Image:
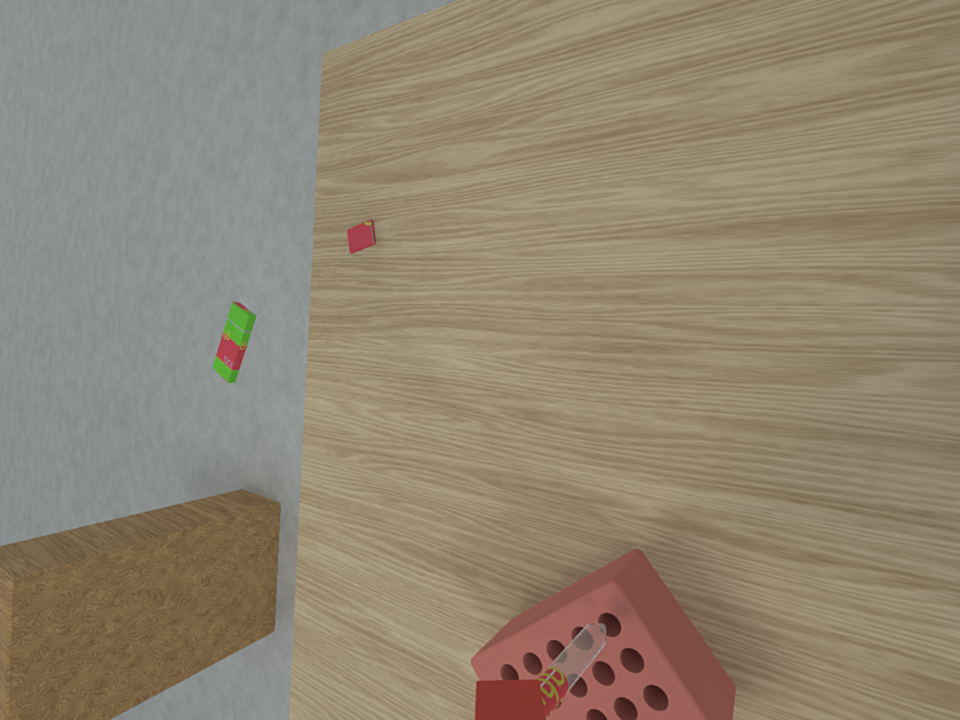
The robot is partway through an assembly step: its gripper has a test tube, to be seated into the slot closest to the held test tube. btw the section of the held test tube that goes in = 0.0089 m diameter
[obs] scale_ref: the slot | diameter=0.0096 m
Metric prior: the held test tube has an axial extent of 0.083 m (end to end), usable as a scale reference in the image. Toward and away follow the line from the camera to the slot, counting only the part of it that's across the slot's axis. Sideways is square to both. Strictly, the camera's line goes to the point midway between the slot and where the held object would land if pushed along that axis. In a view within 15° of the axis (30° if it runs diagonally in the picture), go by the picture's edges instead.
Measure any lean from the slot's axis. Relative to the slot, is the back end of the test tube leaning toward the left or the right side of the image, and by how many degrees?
Toward the left side, 4 degrees

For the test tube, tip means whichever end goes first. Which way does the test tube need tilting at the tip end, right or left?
Left

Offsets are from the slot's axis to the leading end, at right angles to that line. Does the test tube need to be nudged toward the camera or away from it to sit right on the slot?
Away from it

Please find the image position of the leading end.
(602, 626)

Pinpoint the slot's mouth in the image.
(609, 624)

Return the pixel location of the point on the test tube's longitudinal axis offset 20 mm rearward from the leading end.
(582, 650)

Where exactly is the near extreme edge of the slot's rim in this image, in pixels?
(615, 616)

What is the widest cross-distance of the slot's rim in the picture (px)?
27 px

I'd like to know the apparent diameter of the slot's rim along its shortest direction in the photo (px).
20 px

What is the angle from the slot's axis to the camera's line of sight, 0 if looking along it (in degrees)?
32 degrees

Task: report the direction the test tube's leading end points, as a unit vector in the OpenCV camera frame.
[0.58, 0.01, 0.81]

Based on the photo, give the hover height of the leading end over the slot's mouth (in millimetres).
5.6 mm

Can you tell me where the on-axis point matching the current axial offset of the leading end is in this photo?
(605, 631)

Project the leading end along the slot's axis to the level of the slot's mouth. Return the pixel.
(607, 619)
